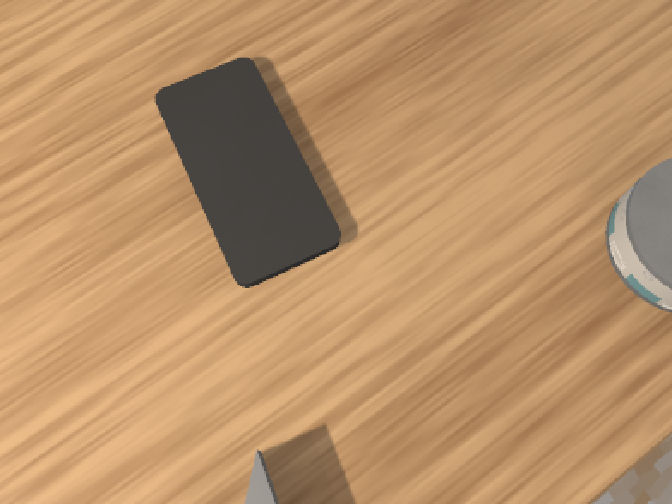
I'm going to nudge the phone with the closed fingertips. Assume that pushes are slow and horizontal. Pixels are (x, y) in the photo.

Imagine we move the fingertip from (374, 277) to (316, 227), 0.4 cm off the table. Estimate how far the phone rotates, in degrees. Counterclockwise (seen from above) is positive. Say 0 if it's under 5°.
0
